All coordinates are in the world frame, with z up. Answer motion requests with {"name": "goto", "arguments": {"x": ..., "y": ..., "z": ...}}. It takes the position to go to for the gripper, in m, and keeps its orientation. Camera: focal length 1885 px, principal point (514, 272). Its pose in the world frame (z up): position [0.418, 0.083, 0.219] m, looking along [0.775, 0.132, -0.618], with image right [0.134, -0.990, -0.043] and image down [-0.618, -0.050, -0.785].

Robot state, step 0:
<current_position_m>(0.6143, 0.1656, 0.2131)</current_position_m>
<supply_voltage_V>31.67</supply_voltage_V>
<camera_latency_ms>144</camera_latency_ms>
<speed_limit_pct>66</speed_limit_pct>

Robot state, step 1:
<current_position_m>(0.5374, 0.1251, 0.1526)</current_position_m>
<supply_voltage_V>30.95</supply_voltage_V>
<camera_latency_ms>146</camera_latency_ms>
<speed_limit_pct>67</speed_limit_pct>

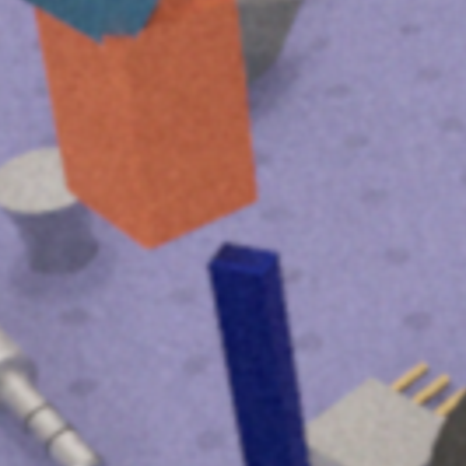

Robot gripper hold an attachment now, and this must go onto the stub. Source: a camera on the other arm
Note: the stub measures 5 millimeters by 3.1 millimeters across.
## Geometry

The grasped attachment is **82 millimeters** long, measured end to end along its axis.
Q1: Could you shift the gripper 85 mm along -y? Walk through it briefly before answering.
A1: Now at (0.5374, 0.1251, 0.1526)
Move by (0.0000, -0.0850, 0.0000)
x: 0.5374 + 0.0000 = 0.5374
y: 0.1251 - 0.0850 = 0.0401
z: 0.1526 + 0.0000 = 0.1526
=> {"name": "goto", "arguments": {"x": 0.5374, "y": 0.0401, "z": 0.1526}}
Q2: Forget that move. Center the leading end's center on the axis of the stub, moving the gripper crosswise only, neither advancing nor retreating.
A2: {"name": "goto", "arguments": {"x": 0.5350, "y": 0.1183, "z": 0.1526}}
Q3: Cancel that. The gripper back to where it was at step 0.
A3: {"name": "goto", "arguments": {"x": 0.6143, "y": 0.1656, "z": 0.2131}}
